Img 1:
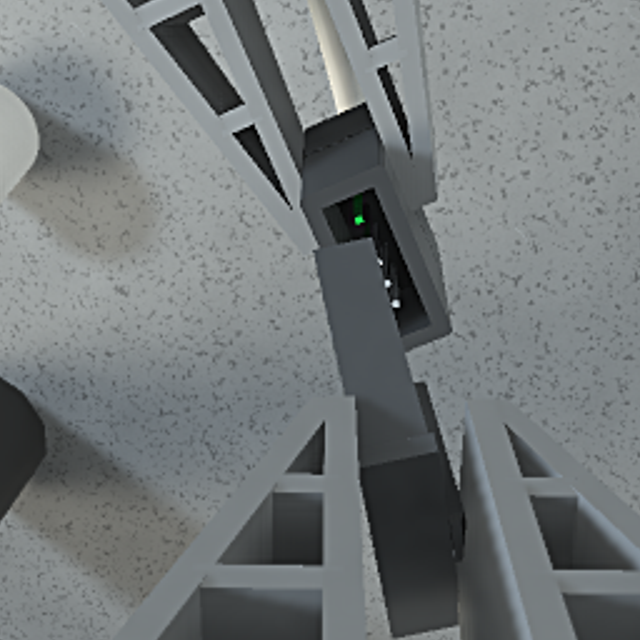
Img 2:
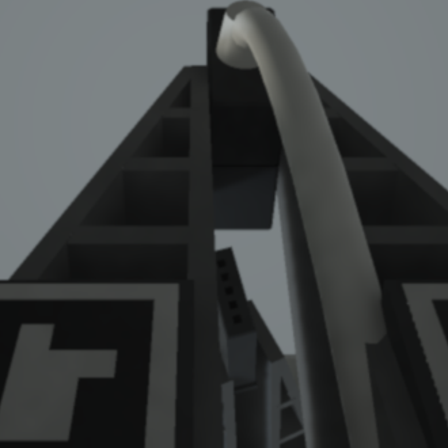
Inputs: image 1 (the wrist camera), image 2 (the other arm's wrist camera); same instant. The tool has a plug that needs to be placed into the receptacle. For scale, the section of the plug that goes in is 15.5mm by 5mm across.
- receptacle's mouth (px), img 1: (377,268)
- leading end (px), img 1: (356,318)
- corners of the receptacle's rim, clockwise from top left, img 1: (321,209), (373,187), (432,325), (382,344)
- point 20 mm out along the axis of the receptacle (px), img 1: (383,353)
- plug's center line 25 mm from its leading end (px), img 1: (402,505)
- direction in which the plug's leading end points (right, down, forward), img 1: [-0.10, -0.66, 0.74]
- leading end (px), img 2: (229,290)
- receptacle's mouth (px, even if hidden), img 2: (236,177)
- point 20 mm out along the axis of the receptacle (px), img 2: (232,256)
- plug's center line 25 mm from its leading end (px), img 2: (231,340)
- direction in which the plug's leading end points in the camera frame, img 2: [-0.05, -0.57, -0.82]
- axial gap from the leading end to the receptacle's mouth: 22.4 mm
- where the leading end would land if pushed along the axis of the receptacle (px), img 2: (234,203)
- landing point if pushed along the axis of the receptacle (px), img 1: (353,226)
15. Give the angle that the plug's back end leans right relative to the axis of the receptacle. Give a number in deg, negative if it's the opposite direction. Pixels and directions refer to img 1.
+7
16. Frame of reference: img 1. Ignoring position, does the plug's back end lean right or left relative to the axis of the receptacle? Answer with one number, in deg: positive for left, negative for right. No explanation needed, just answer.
-7
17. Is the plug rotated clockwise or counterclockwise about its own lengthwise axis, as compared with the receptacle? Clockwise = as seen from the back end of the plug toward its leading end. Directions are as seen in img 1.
clockwise
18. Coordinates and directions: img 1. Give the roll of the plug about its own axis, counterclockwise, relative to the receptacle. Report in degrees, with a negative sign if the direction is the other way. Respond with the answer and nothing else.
-13
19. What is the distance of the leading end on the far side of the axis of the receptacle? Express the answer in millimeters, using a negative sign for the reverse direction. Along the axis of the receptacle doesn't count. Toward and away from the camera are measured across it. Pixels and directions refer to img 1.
-4.7
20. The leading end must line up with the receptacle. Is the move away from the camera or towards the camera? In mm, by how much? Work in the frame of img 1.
away, 4.7 mm
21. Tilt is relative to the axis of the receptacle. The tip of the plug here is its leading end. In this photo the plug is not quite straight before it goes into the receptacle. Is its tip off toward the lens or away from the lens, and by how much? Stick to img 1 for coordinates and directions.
Toward the lens, 9°
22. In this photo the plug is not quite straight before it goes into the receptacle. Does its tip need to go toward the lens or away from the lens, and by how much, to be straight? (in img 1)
Away from the lens, 9°
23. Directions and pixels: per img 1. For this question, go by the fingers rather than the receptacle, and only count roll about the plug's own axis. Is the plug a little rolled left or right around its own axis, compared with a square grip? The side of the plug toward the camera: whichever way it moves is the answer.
left
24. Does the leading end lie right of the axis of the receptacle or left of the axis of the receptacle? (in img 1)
left
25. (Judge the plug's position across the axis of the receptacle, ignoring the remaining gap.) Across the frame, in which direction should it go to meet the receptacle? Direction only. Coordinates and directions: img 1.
right
